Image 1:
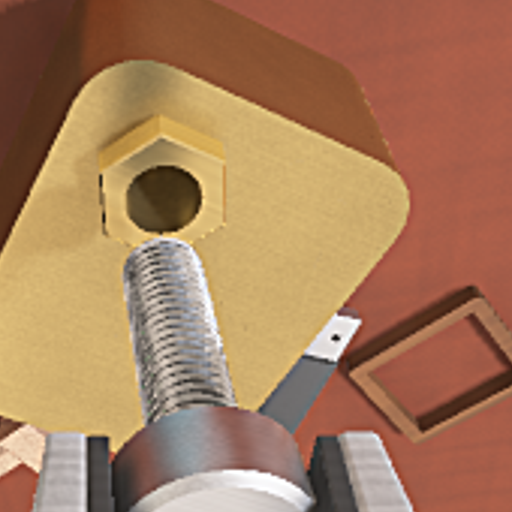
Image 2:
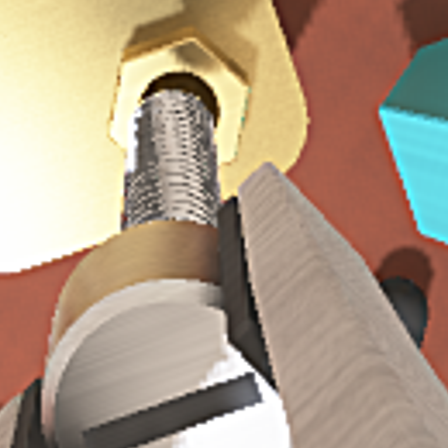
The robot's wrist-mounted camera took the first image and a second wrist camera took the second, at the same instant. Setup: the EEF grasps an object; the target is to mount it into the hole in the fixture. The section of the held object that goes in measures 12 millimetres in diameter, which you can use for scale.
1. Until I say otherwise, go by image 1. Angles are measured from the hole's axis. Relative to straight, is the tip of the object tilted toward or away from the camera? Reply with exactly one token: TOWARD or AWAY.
AWAY
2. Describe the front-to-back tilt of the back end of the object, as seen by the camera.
Leaning toward the camera
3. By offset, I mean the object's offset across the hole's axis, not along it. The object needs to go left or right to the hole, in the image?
Right
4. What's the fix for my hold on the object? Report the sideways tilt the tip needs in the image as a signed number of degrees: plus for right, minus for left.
3°
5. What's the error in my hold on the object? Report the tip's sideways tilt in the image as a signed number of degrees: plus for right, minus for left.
-3°
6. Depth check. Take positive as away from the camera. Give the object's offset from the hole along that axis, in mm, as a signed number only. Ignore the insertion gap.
+2.4
